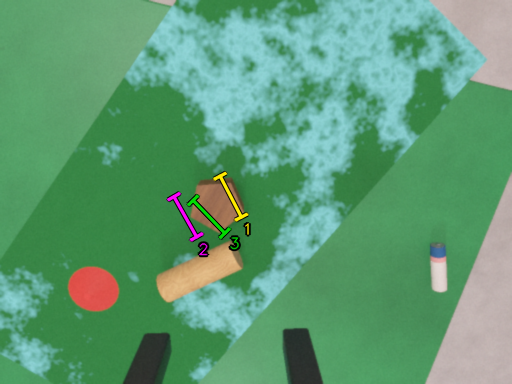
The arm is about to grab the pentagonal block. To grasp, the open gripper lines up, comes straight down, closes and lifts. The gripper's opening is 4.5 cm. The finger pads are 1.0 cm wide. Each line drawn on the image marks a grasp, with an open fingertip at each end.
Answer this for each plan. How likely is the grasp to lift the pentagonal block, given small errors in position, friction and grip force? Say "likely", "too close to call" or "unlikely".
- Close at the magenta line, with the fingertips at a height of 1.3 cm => unlikely
